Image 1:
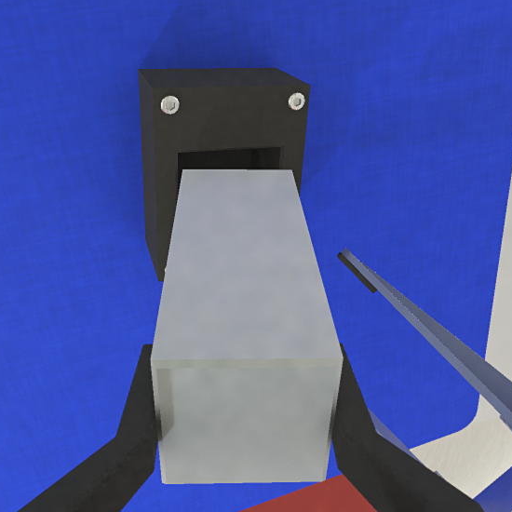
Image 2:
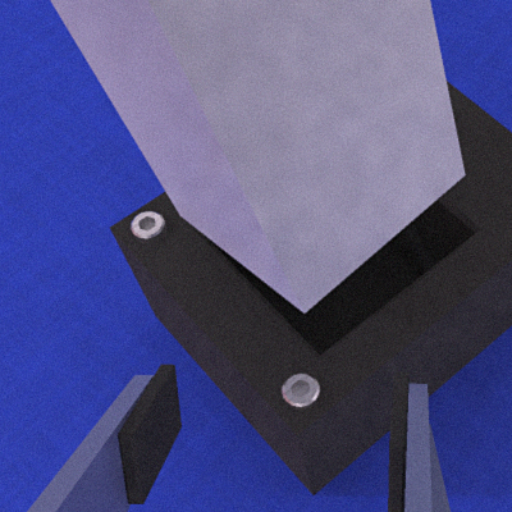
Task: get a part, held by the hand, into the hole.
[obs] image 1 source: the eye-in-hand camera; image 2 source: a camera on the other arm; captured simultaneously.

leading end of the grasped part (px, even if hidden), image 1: [236, 216]
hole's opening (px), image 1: [229, 200]
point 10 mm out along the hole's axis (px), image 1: [237, 210]
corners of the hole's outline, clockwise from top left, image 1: [178, 153], [281, 147], [274, 240], [179, 251]
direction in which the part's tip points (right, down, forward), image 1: [-0.03, -0.50, 0.87]
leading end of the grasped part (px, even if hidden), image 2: [320, 200]
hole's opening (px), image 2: [332, 223]
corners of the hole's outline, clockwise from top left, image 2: [189, 217], [343, 114], [476, 230], [319, 353]
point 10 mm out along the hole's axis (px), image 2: [329, 192]
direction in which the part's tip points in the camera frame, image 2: [0.21, 0.60, 0.77]
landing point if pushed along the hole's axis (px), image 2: [323, 230]
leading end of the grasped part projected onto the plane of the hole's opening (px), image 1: [229, 205]

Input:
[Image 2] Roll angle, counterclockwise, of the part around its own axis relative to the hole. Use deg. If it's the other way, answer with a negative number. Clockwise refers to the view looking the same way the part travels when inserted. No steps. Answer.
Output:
2

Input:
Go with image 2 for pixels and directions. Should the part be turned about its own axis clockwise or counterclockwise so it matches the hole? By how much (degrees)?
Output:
clockwise, 2°

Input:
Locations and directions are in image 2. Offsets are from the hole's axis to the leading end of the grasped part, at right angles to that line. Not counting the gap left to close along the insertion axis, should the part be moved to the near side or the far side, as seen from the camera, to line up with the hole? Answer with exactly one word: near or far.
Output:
far

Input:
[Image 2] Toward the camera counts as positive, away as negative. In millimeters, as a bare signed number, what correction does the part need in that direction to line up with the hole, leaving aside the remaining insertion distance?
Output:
-1

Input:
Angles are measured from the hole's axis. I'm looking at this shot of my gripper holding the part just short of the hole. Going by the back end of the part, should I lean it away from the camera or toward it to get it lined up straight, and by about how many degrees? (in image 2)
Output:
Toward the camera, 11°

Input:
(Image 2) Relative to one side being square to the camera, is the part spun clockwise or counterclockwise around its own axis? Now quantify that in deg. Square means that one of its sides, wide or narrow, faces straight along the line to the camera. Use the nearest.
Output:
counterclockwise, 25°

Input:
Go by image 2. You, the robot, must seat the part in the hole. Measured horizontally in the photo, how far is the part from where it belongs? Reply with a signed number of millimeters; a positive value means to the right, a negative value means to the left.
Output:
-2 mm

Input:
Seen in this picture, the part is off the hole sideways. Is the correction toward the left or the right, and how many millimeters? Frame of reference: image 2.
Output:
Toward the right, 2 mm

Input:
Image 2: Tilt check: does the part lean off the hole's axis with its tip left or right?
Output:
right

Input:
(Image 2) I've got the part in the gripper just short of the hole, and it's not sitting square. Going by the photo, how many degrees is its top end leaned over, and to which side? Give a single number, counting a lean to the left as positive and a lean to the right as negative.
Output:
12°
